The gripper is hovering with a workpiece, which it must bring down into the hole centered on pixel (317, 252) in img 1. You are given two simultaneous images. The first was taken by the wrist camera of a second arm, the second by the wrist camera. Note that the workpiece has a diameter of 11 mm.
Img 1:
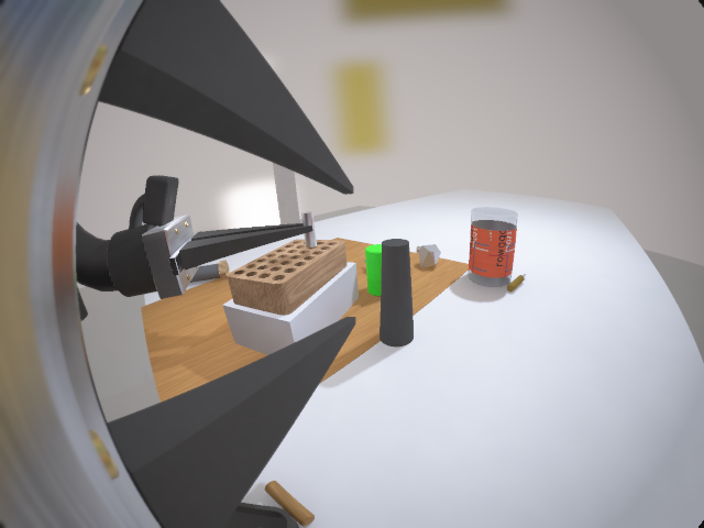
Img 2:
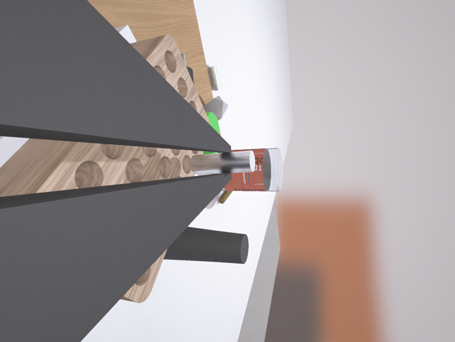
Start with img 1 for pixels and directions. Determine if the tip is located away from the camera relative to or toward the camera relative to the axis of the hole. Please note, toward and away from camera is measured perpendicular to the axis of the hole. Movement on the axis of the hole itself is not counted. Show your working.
Img 1: tip at [311, 245], hole at [317, 252]
Img 2: tip at [195, 164], hole at [187, 164]
Let g be the gap along the axis, d the offset away from img 1's camera, and s the offset to the right in img 1
s ≈ -5.4 mm
In img 1 it looks 7.5 mm out along the axis: 0.96 g + 0.3 d = 7.5
In img 2 it looks 0.3 mm across the axis (down is positive): -0.99 d + 0.15 s = 0.3
Solving: g = 8.2 mm, d = -1.1 mm
=> toward
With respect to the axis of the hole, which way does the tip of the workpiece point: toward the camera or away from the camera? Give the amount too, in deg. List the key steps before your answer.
If it were straight, the workpiece would be seen about 74° from end-on
It's seen about 76° from end-on
Its tail end leans 76 - 74 = 2° away from the camera, so its tip points toward the camera
=> 2° toward
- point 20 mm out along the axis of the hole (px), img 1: [315, 233]
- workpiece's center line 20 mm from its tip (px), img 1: [308, 226]
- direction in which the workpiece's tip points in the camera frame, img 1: [0.09, 0.94, 0.32]
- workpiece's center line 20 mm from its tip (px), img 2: [228, 162]
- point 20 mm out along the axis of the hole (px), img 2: [218, 163]
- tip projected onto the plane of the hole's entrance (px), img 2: [182, 165]
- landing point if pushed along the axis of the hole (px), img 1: [312, 253]
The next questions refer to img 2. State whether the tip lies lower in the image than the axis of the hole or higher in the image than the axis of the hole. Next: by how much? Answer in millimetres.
0.3 mm lower
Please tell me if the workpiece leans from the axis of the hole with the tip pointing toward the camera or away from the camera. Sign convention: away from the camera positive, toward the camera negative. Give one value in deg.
0
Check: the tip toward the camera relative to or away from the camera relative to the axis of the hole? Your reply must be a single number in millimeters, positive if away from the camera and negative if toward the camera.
-5.5
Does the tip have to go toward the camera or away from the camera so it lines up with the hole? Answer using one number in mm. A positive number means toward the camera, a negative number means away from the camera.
-5.5
